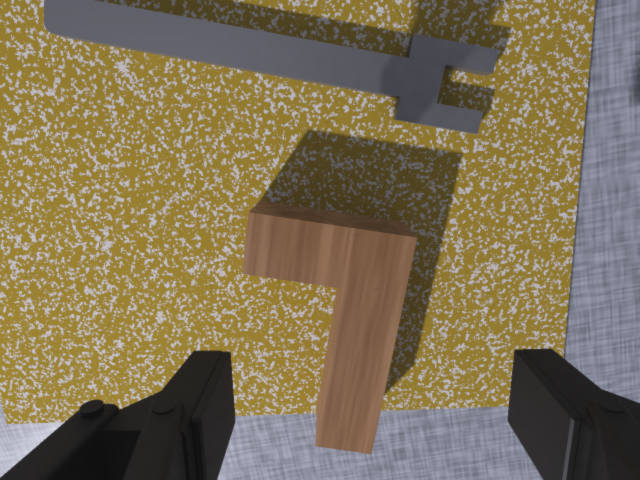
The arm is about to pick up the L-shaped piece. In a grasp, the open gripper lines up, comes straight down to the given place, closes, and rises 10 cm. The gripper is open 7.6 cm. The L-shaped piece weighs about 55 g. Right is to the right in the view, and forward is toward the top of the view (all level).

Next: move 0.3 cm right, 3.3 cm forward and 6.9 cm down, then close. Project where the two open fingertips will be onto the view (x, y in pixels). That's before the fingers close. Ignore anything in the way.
[271, 220] and [457, 218]

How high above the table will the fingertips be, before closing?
1.1 cm

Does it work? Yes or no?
No
